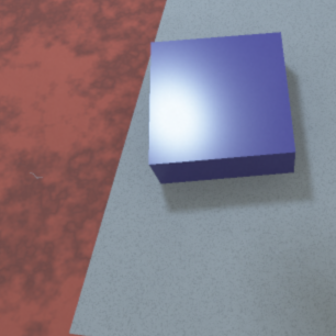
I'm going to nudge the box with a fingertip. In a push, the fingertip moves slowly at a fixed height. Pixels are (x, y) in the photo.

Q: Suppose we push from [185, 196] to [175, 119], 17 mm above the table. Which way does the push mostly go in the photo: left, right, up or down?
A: up

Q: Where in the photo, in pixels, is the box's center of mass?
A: [221, 106]

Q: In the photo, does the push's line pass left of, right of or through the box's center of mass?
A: Left of it

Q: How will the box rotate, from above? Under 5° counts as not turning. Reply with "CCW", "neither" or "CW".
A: CW
